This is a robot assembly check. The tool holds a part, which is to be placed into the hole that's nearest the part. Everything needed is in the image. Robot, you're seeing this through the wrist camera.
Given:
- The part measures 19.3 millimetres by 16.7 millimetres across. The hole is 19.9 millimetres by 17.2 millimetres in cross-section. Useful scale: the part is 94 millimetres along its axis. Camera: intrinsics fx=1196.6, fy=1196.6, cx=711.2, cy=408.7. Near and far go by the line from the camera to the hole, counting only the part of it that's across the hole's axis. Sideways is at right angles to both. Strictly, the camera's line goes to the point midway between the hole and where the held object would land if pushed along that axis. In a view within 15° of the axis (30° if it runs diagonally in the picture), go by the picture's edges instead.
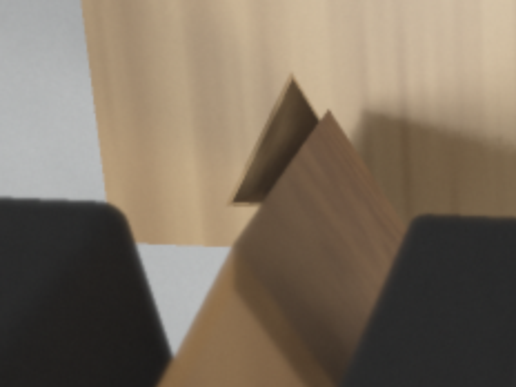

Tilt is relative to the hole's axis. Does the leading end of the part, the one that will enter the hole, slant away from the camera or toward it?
away
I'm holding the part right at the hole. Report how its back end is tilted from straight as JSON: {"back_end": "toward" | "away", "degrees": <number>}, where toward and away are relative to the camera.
{"back_end": "toward", "degrees": 14}
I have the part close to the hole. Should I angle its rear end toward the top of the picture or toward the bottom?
Top
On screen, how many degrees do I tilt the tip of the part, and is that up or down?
6°, down
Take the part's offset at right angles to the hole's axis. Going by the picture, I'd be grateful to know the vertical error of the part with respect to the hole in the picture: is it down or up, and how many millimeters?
Down, 5 mm
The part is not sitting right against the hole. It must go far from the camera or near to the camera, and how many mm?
Far from the camera, by 6 mm.
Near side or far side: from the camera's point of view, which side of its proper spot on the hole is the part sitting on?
Near side
